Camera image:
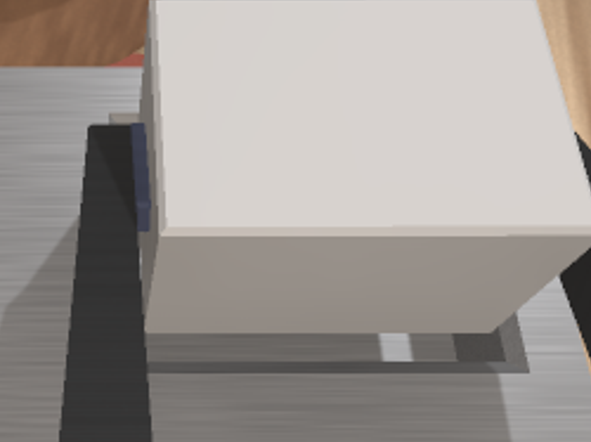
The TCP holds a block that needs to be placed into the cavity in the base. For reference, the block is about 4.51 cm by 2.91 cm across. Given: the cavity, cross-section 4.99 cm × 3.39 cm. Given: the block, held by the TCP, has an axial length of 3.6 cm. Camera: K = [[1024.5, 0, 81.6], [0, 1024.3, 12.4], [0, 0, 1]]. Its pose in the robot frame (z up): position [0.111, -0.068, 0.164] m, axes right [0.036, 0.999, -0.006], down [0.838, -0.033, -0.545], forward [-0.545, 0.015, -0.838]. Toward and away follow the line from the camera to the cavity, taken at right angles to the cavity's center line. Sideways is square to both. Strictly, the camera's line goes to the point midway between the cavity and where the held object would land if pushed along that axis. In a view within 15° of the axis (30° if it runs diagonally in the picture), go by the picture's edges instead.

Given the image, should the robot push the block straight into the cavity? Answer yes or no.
Yes. It's lined up and straight, so guide it straight in.
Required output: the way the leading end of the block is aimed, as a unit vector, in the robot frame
[0.00, 0.00, -1.00]
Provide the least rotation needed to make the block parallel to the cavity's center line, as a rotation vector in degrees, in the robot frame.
[0, 0, 0]
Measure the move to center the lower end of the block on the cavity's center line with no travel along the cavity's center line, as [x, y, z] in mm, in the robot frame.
[0.2, 0.3, 0.0]
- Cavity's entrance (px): (303, 233)
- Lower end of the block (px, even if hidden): (302, 228)
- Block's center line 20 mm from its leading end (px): (331, 168)
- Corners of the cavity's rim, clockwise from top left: (122, 124), (459, 123), (511, 357), (127, 357)
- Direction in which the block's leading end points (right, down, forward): [0.01, 0.54, 0.84]
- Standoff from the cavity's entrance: 0.001 m
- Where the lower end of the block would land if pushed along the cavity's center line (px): (301, 231)
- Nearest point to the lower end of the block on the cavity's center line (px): (305, 230)
